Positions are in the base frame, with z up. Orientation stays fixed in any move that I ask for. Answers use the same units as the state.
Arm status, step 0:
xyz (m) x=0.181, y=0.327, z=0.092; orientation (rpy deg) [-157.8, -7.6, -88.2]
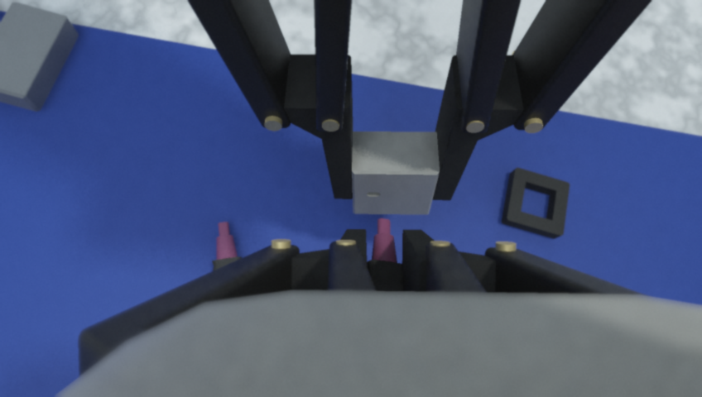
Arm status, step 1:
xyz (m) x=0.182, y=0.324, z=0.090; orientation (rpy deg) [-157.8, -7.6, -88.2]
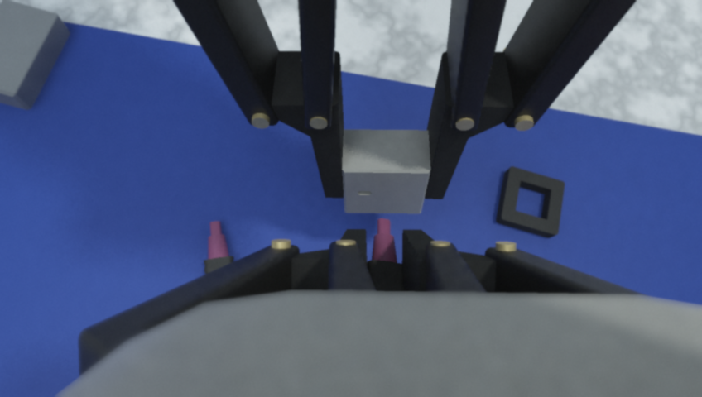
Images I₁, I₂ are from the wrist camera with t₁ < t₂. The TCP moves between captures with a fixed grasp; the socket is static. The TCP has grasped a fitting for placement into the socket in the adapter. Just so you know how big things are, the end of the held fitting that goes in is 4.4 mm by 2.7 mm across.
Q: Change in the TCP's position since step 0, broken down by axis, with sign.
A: x=0.001, y=-0.003, z=-0.002

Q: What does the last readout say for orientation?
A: [-157.8, -7.6, -88.2]
